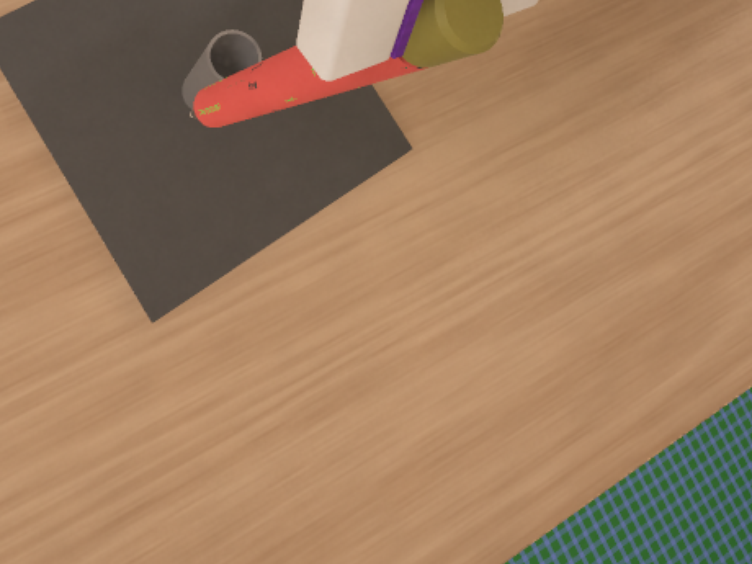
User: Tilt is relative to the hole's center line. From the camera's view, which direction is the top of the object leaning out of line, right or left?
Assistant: Right

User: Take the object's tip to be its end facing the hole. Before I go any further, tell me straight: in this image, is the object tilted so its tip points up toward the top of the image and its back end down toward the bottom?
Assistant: Yes

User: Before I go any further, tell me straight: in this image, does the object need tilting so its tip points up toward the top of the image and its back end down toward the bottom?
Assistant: No

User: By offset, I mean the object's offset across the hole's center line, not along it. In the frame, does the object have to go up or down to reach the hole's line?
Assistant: It has to go up in the frame.

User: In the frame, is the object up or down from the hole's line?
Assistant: It's down from the line in the frame.

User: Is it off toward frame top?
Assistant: No

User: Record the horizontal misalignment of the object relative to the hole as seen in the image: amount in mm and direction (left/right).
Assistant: 16.8 mm left
